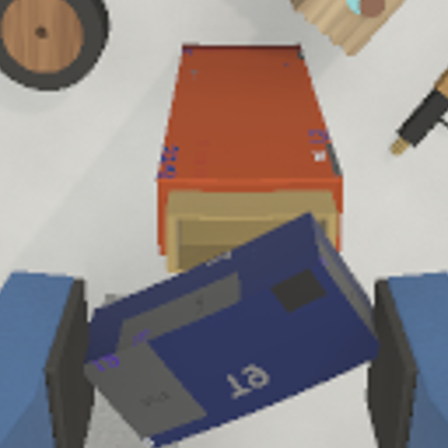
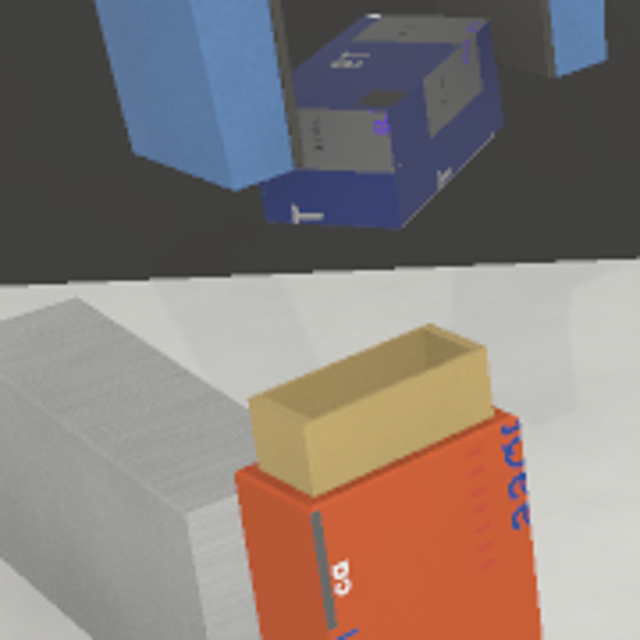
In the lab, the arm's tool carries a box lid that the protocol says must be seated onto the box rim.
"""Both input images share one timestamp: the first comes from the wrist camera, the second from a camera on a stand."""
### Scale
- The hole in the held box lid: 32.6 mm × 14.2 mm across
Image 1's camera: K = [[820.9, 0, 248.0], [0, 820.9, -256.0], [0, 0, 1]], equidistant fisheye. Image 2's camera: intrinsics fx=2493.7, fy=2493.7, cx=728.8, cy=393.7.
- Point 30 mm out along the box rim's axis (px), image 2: [341, 167]
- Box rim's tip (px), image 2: [368, 372]
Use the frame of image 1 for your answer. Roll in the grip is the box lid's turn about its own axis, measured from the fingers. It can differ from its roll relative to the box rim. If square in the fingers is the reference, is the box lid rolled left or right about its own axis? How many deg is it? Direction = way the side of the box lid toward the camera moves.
Left, 30°
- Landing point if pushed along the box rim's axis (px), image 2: [414, 372]
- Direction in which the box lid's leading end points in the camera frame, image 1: [-0.02, 0.10, 1.00]
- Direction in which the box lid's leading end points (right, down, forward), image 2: [0.06, 0.90, 0.44]
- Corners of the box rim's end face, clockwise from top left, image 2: [247, 398], [429, 322], [486, 346], [303, 425]
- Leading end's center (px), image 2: [389, 173]
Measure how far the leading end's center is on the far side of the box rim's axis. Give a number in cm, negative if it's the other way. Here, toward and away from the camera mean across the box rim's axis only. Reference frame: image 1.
-0.53
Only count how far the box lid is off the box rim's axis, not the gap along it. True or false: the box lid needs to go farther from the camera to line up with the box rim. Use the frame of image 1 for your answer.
True
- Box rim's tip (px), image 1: [251, 245]
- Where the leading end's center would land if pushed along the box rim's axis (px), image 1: [230, 222]
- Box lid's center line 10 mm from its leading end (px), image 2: [380, 101]
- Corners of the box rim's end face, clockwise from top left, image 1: [165, 215], [337, 214], [335, 271], [167, 272]
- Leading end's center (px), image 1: [231, 306]
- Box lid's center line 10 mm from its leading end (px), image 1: [231, 343]
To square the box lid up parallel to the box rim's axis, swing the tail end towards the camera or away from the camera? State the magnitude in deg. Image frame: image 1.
0°
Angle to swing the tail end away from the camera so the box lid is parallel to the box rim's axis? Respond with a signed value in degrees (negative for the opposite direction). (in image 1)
0
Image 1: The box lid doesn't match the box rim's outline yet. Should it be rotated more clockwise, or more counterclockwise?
It should be rotated more clockwise.
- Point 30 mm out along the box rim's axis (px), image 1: [257, 335]
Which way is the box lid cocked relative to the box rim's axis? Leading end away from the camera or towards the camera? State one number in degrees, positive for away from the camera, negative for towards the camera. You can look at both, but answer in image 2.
0
